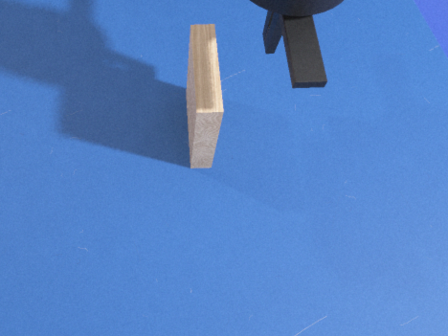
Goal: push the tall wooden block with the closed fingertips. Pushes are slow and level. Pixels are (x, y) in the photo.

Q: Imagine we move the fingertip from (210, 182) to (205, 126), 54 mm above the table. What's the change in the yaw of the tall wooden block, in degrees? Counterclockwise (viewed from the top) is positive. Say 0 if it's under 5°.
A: 0

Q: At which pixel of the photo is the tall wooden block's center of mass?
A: (201, 101)
